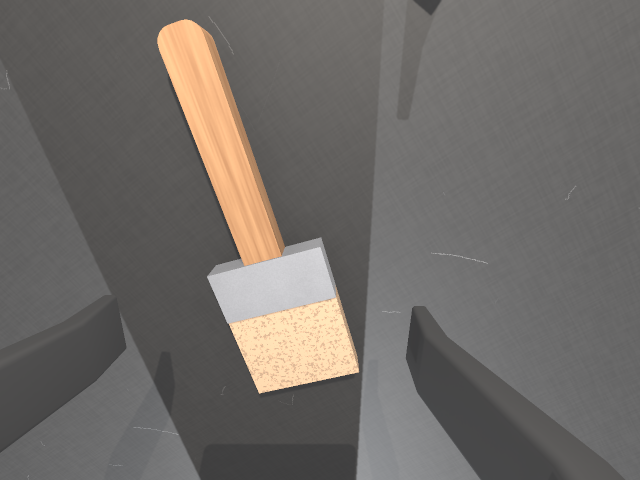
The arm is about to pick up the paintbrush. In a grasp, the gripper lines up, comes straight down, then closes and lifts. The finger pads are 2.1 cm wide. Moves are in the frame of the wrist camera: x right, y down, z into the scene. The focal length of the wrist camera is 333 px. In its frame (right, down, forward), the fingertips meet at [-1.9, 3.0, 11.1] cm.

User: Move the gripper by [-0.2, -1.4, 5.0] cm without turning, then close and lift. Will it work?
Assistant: Yes

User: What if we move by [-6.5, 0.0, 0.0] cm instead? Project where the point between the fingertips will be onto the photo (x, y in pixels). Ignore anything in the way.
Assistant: [69, 328]

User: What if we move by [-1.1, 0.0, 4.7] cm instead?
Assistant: [257, 302]

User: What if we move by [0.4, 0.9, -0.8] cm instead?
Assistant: [272, 364]

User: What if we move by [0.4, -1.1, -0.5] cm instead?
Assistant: [273, 299]
